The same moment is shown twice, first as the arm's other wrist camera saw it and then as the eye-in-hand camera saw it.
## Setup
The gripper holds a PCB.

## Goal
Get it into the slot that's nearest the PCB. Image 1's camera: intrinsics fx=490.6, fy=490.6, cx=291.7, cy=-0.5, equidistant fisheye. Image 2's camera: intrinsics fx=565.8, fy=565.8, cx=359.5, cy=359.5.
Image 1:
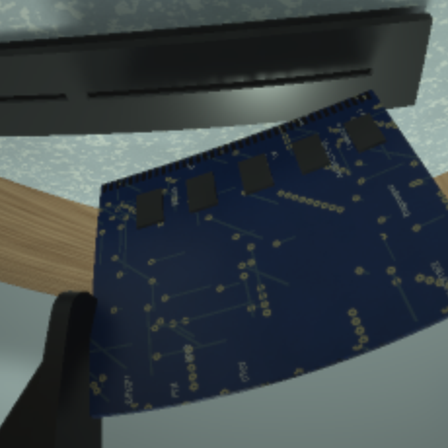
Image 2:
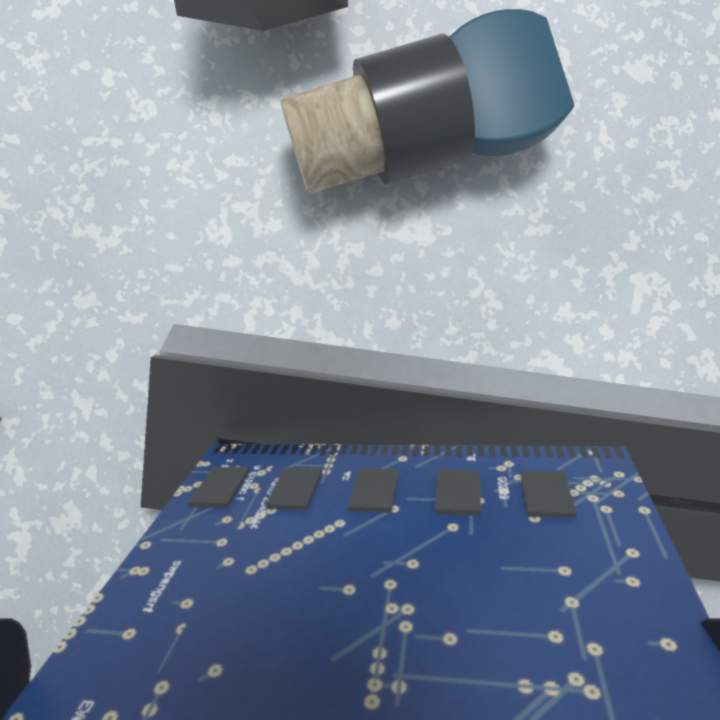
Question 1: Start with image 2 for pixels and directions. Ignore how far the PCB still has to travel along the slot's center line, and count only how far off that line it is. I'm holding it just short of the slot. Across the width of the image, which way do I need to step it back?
To the left.

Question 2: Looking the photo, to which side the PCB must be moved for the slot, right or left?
Left

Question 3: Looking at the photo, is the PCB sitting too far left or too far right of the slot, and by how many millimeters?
Too far right, 2.2 mm

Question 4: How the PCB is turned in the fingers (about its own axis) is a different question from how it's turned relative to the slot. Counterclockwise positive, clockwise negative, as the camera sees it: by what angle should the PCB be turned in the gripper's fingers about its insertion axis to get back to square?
-5°

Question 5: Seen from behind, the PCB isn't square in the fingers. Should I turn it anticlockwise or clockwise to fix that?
clockwise

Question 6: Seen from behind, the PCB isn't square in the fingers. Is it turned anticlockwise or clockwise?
anticlockwise

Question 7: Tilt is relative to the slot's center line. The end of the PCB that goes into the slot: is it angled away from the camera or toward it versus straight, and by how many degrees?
Toward the camera, 10°

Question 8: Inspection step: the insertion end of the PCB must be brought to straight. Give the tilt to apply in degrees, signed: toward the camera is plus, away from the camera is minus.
-10°

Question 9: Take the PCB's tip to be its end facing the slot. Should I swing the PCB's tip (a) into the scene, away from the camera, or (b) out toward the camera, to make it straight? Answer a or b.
a

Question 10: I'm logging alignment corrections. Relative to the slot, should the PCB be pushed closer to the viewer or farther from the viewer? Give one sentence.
It should be pushed farther from the viewer.

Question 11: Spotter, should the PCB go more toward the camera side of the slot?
No

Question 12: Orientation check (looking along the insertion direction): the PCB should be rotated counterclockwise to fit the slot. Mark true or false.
False

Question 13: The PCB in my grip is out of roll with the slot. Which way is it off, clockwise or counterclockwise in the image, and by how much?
Counterclockwise, by 12°.

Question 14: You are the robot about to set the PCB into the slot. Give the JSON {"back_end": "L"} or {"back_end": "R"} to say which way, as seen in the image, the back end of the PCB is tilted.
{"back_end": "L"}
